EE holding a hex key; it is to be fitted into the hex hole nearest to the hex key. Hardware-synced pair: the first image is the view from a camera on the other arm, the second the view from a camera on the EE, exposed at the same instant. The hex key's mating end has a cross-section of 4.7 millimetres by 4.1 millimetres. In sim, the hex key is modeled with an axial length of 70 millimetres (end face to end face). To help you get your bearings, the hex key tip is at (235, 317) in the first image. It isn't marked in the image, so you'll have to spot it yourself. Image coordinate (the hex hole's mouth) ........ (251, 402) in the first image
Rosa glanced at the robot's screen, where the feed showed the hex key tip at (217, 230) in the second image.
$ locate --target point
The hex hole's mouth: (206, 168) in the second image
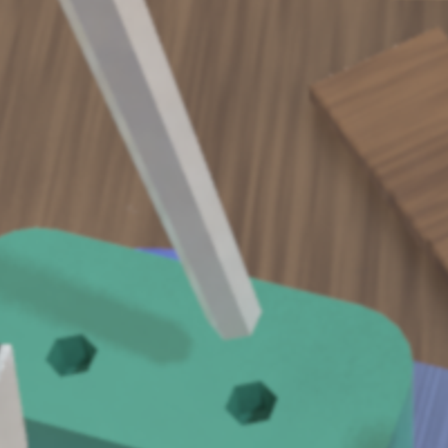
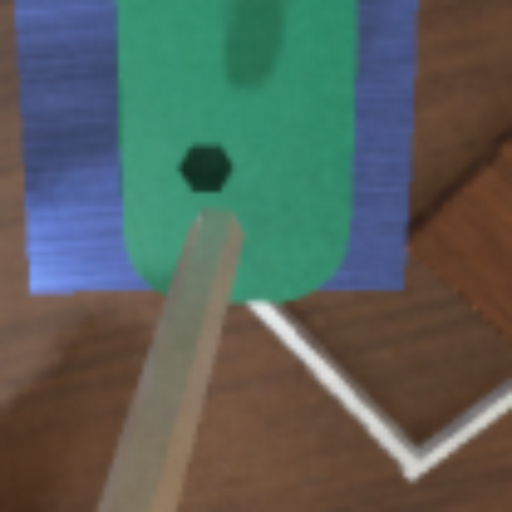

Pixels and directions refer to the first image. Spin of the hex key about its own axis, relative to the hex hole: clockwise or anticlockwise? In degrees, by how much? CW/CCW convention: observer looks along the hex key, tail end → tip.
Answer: clockwise, 5 deg

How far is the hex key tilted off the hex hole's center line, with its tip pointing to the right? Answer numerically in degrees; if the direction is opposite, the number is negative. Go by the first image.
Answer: 5

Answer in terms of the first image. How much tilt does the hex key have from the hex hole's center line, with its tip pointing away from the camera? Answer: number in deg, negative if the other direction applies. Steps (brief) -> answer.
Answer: If it were straight, the hex key would be seen about 34° from end-on
It's seen about 26° from end-on
Its tail end leans 34 - 26 = 8° nearer to the camera, so its tip points further from the camera
Final answer: 8
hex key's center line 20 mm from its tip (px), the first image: (189, 208)
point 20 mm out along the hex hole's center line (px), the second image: (221, 255)
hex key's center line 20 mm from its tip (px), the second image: (188, 332)
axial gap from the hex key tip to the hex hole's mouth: 14.8 mm
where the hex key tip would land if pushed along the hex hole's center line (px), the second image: (206, 168)
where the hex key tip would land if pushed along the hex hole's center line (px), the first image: (251, 402)
